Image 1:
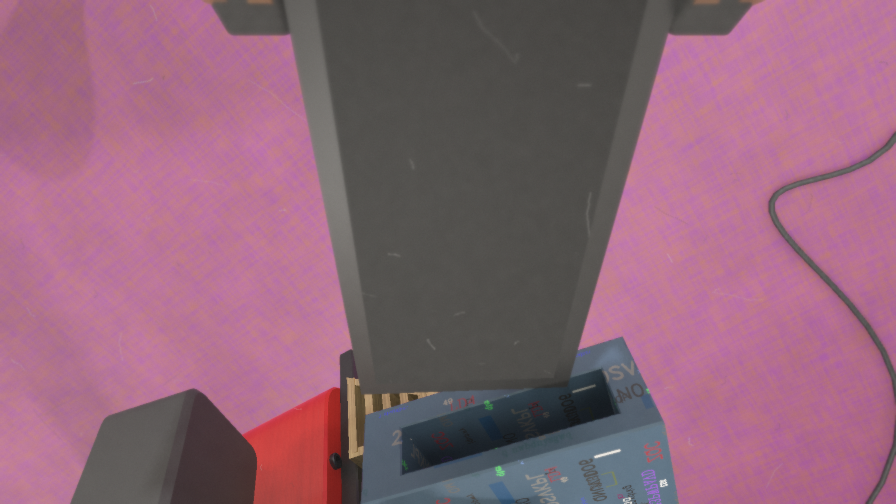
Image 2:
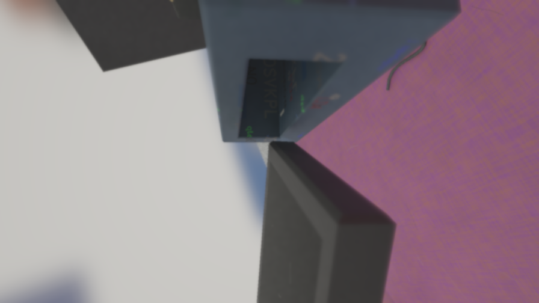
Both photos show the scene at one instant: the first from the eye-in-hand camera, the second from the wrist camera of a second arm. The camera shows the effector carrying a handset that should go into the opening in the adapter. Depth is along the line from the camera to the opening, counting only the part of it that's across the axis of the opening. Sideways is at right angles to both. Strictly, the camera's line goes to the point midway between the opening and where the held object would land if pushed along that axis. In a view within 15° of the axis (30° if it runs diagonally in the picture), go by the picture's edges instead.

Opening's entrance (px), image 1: (501, 420)
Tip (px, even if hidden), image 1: (463, 379)
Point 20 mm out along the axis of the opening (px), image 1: (475, 374)
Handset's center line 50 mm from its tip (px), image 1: (471, 214)
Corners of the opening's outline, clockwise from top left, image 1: (400, 427), (600, 367), (619, 412), (401, 473)
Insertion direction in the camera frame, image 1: [0.35, 0.72, 0.60]
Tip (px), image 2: (308, 163)
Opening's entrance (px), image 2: (270, 115)
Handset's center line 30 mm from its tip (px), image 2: (294, 295)
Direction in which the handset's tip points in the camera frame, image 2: [0.08, -0.97, -0.21]
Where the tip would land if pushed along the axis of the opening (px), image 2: (306, 109)
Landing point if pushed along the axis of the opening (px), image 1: (478, 403)
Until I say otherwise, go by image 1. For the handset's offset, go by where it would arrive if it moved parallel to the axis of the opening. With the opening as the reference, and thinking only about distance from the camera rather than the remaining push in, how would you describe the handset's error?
Further from the camera than the target
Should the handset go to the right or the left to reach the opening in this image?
The right
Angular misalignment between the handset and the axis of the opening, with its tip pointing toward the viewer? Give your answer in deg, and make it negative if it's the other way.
-10
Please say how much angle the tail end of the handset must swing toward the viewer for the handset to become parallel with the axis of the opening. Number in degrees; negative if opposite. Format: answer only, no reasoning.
-10
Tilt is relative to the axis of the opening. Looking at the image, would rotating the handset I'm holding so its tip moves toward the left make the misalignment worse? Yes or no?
Yes
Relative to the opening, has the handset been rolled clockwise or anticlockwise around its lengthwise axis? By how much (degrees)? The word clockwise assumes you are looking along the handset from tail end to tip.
Clockwise, 3°
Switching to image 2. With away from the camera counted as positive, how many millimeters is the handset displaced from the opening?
-4 mm
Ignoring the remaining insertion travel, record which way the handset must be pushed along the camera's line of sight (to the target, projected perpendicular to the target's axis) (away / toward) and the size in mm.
Away, 4 mm
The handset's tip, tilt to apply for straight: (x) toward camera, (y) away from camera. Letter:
y
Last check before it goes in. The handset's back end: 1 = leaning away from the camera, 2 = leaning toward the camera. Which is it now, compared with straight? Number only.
1
